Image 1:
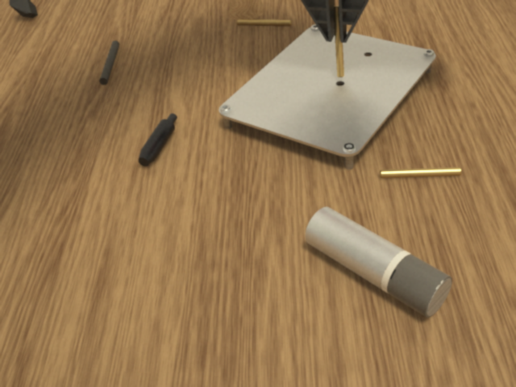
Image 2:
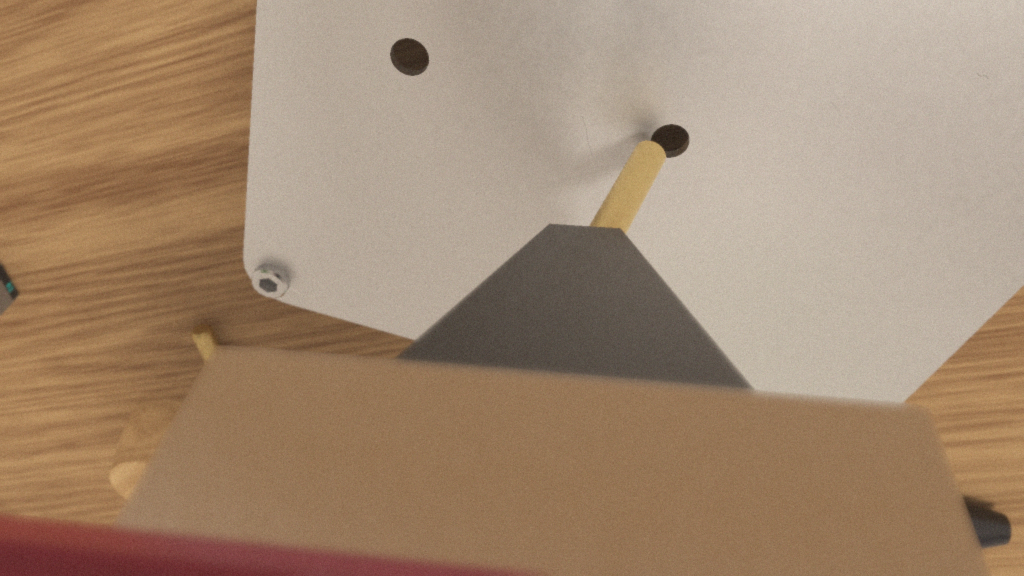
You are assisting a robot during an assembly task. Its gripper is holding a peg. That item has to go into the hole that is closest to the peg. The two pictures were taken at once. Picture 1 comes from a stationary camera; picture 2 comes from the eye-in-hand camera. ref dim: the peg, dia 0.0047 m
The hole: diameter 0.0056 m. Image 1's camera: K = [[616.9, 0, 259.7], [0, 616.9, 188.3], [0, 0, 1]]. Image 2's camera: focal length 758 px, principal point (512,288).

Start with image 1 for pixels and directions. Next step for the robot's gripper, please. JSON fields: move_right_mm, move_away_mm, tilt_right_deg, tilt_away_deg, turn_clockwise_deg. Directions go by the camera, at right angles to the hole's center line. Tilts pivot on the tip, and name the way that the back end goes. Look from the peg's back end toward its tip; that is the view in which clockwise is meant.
{"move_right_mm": -0.5, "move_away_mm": -2.7, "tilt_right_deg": 2, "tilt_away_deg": -20, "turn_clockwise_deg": 0}
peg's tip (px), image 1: (340,76)
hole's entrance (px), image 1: (340,83)
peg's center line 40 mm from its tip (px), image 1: (337,13)
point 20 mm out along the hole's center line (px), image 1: (339,56)
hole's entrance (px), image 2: (670,141)
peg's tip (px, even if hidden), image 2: (651,152)
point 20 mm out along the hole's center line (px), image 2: (675,222)
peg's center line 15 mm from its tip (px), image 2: (614,217)
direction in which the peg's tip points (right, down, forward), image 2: [0.43, -0.68, 0.60]
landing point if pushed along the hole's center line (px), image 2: (650,140)
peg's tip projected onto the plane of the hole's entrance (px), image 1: (340,81)
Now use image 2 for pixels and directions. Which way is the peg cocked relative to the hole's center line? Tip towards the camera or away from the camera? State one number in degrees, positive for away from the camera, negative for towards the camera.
-4
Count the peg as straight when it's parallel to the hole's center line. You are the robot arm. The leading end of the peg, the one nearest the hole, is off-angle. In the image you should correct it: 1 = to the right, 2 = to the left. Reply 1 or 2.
2
